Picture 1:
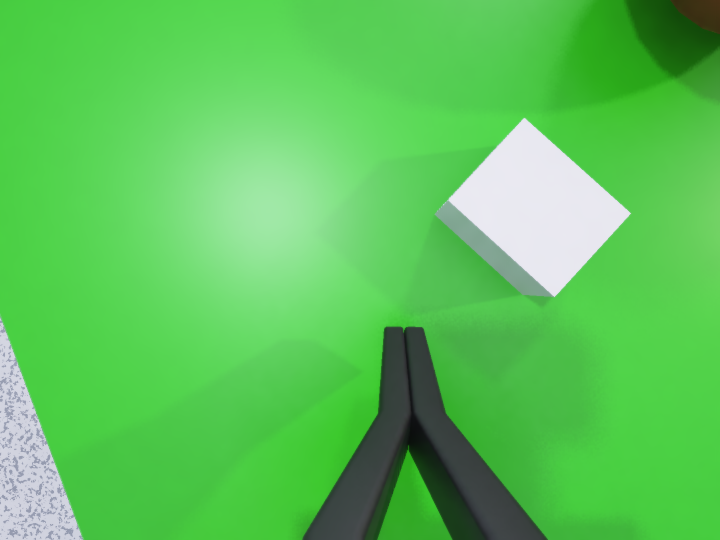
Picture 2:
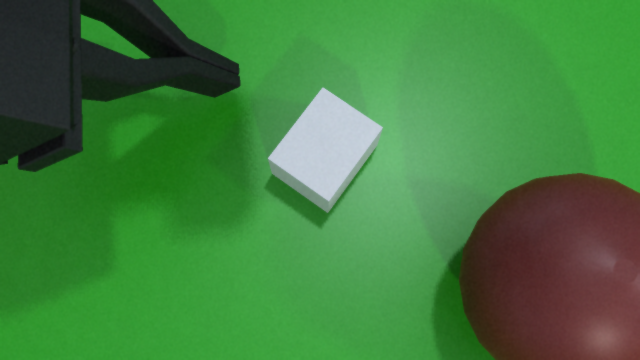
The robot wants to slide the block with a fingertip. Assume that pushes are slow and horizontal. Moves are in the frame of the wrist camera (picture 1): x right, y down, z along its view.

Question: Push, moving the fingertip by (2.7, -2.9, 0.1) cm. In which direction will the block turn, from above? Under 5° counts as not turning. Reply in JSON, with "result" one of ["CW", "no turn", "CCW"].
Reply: {"result": "no turn"}

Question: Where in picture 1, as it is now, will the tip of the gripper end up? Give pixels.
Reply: (506, 235)
